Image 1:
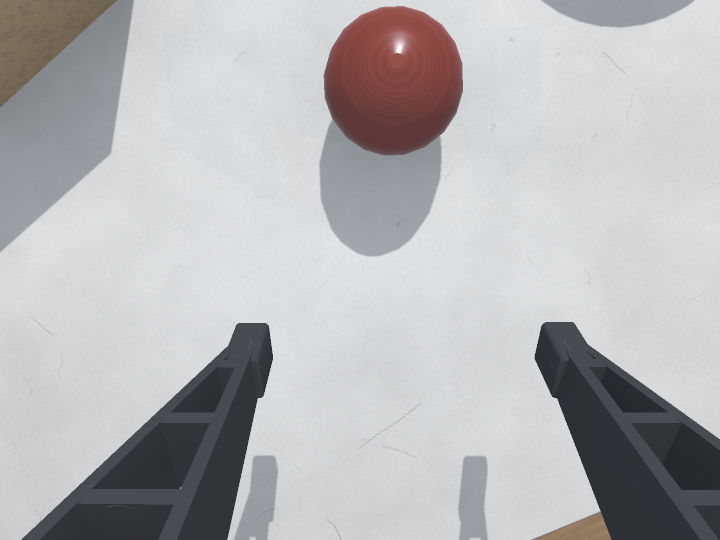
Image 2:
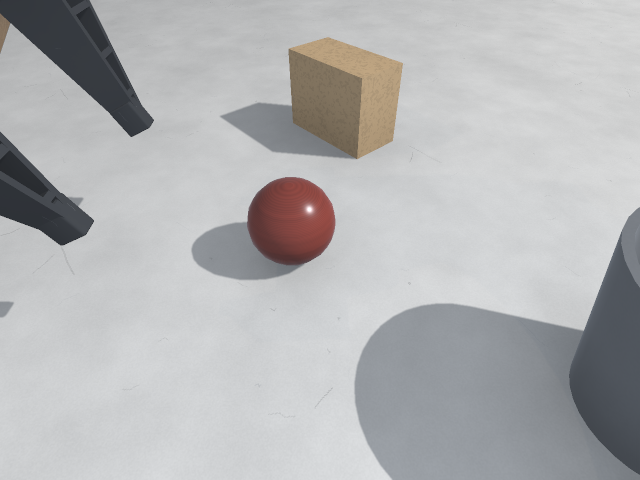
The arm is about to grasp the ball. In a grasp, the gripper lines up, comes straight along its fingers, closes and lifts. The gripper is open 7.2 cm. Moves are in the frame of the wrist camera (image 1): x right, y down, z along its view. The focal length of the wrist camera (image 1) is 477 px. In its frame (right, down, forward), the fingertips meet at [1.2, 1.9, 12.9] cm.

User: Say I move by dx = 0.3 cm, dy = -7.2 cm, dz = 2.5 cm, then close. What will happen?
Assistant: It's held firmly, and lifts cleanly.

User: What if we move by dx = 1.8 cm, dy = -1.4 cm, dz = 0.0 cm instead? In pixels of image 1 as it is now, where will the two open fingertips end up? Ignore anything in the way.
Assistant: [337, 291] and [603, 290]

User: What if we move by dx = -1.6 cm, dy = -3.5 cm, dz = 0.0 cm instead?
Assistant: [212, 211] and [477, 210]

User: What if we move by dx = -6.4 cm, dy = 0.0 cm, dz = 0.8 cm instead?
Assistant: [56, 337] and [304, 336]
